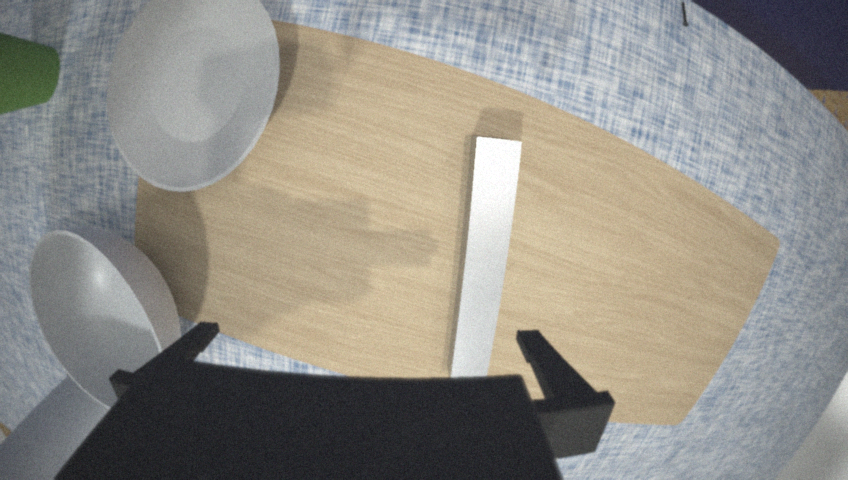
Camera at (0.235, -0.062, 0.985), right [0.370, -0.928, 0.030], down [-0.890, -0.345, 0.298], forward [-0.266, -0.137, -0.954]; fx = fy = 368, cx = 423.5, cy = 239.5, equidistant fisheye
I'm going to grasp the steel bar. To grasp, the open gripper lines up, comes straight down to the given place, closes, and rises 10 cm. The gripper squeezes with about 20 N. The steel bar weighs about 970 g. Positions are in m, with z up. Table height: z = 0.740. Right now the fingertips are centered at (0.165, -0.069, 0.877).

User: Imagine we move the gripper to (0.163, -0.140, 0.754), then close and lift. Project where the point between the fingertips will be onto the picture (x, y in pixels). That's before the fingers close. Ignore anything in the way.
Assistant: (481, 272)

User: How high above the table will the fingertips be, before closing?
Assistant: 0.014 m

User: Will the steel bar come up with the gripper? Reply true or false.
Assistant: true
